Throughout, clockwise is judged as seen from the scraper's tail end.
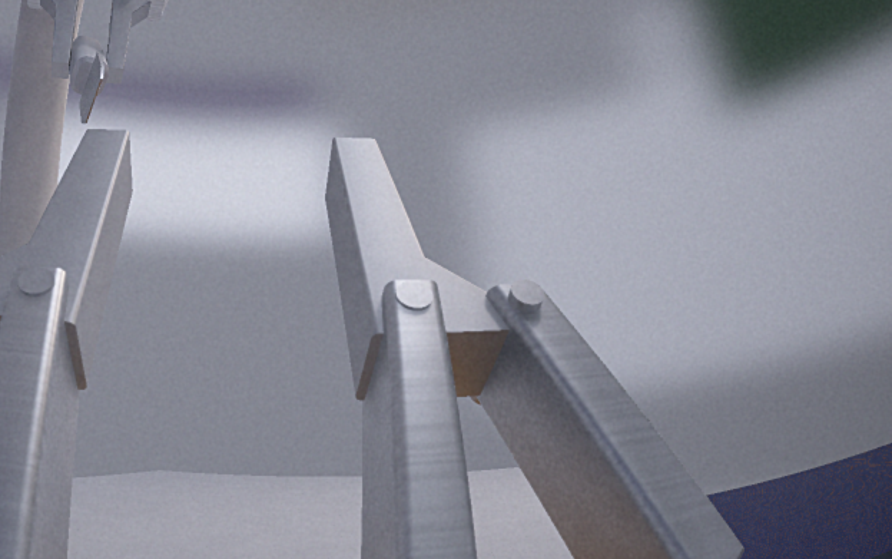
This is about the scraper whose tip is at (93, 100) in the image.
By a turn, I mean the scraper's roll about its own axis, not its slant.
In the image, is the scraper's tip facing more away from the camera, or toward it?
toward
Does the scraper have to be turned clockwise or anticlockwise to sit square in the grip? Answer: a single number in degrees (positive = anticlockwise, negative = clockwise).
-13
